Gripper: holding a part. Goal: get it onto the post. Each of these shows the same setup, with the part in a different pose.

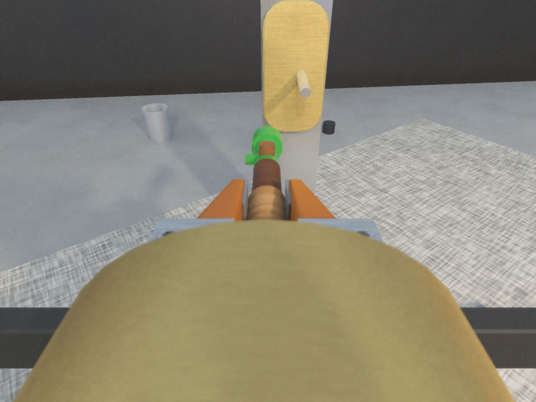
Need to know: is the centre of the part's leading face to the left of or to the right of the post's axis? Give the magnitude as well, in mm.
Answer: 19.5 mm left
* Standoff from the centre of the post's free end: 7.2 mm

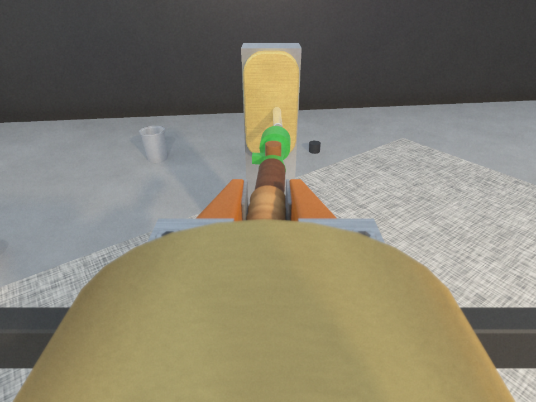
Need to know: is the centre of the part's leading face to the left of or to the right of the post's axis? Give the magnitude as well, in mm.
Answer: 1.4 mm left
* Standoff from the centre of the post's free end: 27.5 mm

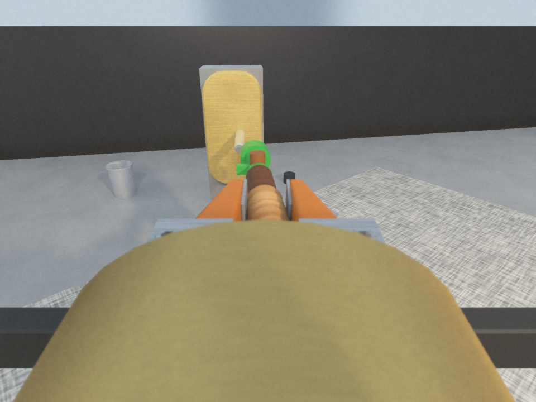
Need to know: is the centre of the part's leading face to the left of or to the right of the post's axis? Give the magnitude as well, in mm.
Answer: 7.2 mm right
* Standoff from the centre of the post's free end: 9.4 mm

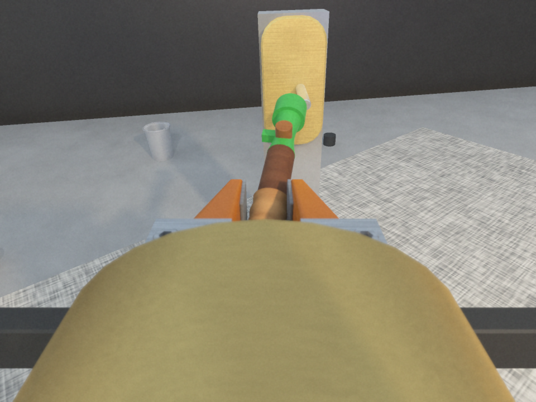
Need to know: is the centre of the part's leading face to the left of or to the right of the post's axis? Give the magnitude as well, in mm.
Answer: 6.3 mm left
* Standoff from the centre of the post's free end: 6.6 mm

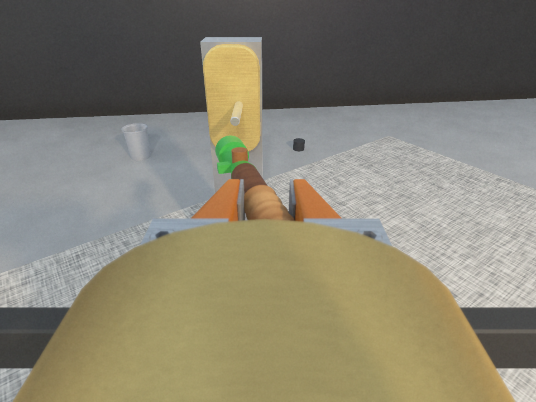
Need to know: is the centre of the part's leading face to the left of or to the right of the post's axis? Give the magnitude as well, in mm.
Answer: 0.7 mm right
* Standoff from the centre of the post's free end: 30.2 mm
